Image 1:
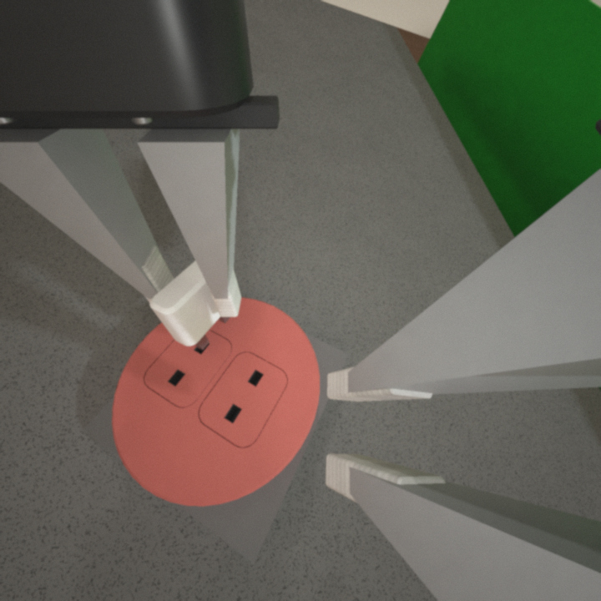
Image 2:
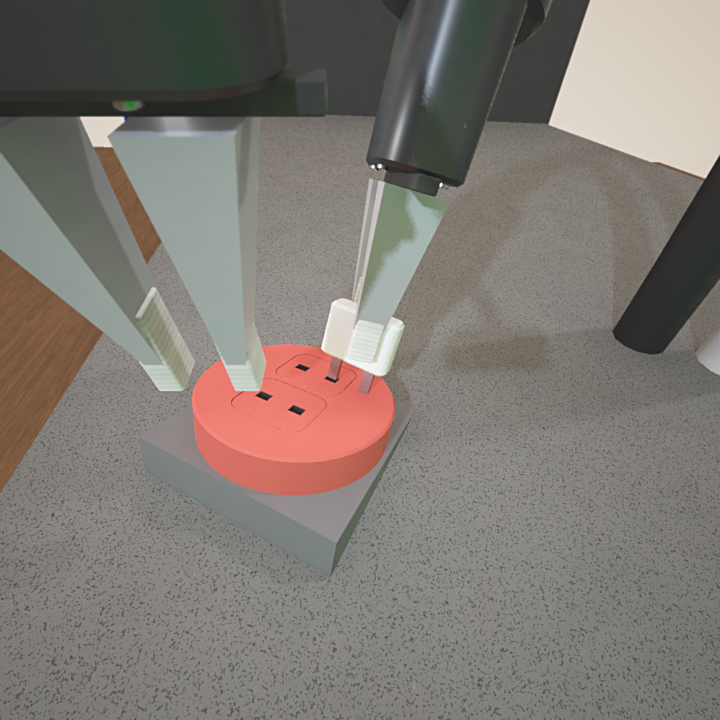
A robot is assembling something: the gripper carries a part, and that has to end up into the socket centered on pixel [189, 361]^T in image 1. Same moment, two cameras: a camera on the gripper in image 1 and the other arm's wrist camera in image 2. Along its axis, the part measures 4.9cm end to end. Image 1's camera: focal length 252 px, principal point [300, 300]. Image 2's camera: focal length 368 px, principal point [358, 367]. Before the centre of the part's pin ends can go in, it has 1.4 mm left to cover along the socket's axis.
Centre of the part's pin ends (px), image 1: [215, 331]
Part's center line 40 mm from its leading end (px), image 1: [195, 290]
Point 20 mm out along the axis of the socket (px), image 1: [177, 348]
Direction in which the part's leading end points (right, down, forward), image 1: [0.00, 0.64, 0.77]
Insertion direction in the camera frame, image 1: [-0.04, 0.55, 0.84]
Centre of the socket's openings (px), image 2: [317, 373]
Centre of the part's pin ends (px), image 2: [347, 384]
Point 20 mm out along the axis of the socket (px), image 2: [320, 345]
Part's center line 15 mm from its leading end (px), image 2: [353, 363]
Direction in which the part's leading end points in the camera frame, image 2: [-0.26, 0.86, 0.44]
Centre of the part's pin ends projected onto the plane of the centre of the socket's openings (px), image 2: [347, 386]
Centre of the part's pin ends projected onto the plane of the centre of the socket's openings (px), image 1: [215, 332]

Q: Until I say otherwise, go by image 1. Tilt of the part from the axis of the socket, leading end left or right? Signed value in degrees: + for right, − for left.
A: 2

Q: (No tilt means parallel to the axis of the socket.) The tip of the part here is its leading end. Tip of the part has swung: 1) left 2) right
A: 2

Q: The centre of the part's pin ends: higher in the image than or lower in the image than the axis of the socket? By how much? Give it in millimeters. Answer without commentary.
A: Higher, 19.6 mm

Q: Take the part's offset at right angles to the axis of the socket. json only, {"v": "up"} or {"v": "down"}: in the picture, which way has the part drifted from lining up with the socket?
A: {"v": "up"}

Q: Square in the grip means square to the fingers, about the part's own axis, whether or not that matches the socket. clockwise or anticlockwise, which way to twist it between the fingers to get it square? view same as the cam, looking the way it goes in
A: anticlockwise

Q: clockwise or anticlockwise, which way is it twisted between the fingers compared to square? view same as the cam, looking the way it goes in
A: clockwise

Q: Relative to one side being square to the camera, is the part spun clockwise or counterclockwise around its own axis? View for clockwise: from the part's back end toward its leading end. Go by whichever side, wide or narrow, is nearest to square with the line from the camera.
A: Counterclockwise

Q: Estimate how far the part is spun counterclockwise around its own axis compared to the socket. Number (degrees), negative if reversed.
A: 1

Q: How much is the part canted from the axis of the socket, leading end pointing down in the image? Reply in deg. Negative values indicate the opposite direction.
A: 6

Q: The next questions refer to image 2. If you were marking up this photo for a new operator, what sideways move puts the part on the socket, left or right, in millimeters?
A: Left, 20.3 mm

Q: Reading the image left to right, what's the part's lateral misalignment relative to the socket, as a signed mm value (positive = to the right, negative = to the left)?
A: +20.3 mm
